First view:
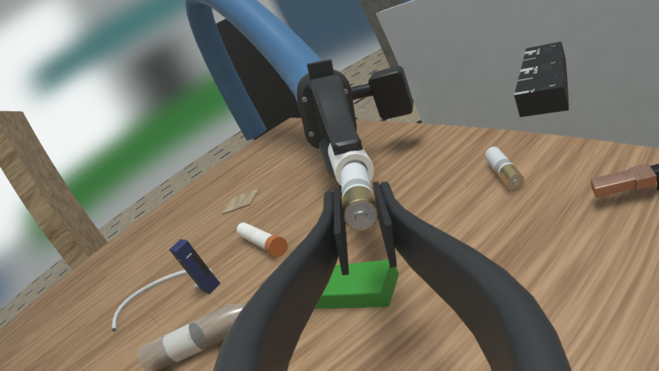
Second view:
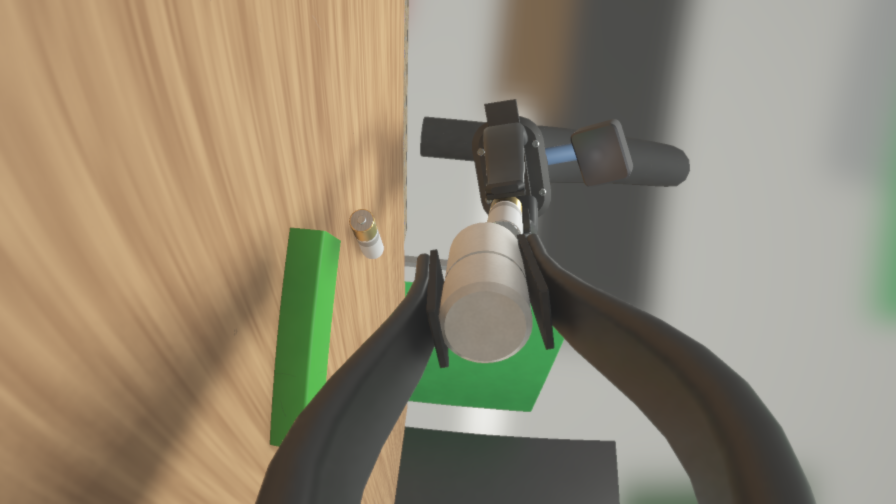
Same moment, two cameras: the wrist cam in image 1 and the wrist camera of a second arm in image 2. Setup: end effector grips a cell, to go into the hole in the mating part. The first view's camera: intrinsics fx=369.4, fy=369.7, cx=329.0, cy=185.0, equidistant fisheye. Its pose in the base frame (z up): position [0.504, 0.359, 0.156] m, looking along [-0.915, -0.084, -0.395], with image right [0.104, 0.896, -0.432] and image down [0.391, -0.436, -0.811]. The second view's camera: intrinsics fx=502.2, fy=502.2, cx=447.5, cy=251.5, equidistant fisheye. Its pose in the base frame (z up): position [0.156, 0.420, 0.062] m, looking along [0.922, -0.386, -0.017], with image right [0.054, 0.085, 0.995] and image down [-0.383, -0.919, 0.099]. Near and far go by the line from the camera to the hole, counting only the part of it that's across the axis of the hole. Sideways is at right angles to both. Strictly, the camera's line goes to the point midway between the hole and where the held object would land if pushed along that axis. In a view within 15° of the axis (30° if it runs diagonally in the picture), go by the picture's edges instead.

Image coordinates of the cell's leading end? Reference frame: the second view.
x=502, y=239
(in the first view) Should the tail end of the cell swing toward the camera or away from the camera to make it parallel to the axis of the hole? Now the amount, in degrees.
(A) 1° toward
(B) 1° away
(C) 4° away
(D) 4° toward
C
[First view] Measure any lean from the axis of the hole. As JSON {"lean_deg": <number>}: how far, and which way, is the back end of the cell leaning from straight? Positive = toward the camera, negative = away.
{"lean_deg": 4}
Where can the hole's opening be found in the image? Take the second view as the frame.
x=485, y=256
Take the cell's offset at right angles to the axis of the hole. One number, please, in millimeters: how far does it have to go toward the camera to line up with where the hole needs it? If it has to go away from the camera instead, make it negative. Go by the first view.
-7 mm
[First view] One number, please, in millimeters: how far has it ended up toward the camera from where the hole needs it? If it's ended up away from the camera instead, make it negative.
+7 mm
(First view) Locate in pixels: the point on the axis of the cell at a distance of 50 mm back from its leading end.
x=360, y=215
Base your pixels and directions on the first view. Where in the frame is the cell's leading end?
x=354, y=175
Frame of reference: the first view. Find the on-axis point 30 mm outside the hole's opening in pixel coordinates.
x=364, y=192
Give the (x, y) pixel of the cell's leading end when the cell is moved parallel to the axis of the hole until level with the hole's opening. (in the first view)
x=348, y=163
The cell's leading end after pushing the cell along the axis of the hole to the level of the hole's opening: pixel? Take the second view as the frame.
x=504, y=260
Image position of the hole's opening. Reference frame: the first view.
x=354, y=172
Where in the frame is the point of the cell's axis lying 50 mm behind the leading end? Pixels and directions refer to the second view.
x=506, y=209
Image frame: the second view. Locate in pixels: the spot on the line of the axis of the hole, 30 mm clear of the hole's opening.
x=485, y=225
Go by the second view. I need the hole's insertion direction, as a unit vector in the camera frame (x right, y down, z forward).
[-0.07, 0.38, -0.92]
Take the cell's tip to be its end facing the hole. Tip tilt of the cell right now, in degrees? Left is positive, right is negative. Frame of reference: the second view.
+3°
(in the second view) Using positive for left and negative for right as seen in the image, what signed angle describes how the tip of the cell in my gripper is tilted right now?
3°
